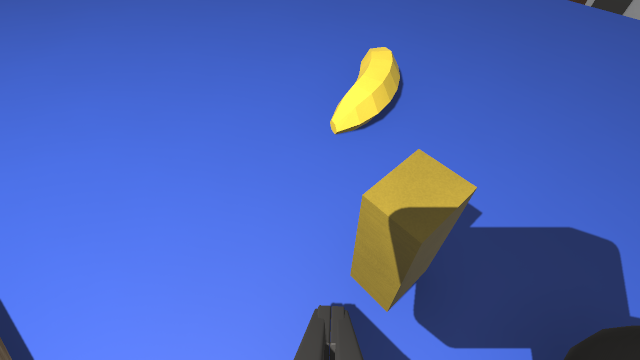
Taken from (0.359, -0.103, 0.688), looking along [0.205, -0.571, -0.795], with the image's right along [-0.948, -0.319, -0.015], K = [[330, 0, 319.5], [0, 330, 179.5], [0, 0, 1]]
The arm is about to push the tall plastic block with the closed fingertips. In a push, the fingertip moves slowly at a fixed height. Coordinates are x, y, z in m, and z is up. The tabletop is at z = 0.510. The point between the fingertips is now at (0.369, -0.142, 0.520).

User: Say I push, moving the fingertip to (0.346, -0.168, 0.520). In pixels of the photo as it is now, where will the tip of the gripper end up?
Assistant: (389, 289)

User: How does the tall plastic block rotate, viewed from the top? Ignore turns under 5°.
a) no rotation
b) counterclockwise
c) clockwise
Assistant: b
